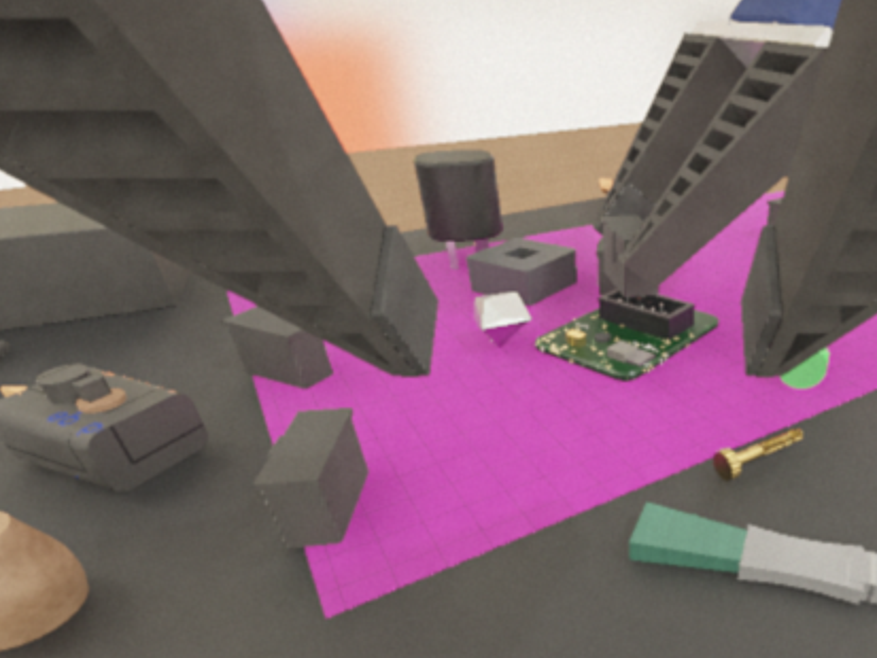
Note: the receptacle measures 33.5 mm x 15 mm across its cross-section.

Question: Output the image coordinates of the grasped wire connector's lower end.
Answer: x=630, y=282
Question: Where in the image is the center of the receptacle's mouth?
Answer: x=646, y=300
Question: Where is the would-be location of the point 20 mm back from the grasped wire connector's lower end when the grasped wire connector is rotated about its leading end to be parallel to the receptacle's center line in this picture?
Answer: x=630, y=232
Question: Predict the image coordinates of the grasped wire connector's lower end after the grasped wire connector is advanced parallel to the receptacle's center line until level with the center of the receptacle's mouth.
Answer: x=630, y=308
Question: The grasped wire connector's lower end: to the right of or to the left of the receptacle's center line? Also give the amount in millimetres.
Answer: left, 6.6 mm
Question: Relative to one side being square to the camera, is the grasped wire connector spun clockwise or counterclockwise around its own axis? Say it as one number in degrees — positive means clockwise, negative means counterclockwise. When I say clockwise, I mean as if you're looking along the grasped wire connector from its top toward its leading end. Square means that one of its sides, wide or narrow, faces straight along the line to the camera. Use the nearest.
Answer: -16
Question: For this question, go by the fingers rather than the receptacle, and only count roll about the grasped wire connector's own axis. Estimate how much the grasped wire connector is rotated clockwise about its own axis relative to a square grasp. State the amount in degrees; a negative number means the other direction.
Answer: 0
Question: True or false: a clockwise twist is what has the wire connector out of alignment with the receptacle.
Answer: True
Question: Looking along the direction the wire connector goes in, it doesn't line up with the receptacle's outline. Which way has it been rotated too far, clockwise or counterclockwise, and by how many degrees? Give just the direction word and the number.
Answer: clockwise 36
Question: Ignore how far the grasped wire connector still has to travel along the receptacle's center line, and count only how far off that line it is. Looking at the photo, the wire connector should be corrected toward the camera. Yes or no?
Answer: No
